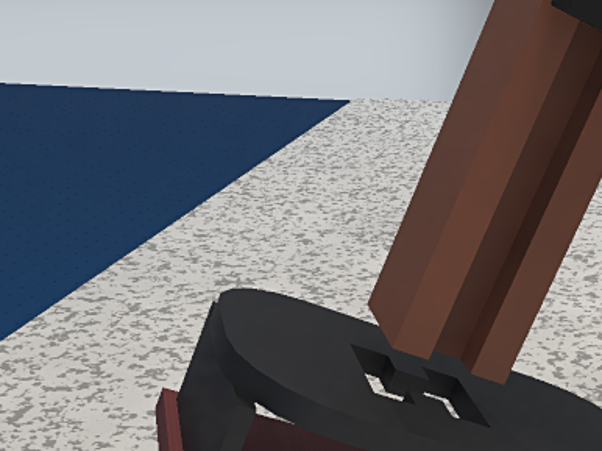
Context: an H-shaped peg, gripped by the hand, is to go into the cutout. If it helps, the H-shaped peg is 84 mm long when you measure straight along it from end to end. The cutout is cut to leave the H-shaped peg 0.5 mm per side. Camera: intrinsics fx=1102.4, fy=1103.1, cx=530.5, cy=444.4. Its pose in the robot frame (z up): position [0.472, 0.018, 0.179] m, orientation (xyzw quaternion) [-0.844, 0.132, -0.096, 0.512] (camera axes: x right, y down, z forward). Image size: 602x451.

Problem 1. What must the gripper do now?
Shift the H-shaped peg 0.05 cm right. Then guide it straight in.

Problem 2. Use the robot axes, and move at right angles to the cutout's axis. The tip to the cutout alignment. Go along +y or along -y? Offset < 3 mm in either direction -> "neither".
neither

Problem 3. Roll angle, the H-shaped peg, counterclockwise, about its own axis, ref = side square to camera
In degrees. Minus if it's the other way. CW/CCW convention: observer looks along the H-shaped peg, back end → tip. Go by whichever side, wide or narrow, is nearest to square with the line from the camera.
22

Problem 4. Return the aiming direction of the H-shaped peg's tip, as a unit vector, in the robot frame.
[-0.42, 0.00, -0.91]

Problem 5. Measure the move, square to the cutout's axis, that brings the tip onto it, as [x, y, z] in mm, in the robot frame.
[0.4, -0.1, -0.2]

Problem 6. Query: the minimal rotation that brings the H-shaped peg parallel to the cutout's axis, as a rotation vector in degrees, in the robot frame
[0, 0, 0]
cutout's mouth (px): x=418, y=384
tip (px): x=434, y=343
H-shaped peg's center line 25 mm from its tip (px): x=491, y=215
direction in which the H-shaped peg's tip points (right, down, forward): [-0.42, 0.86, 0.29]
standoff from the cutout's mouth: 0.82 cm
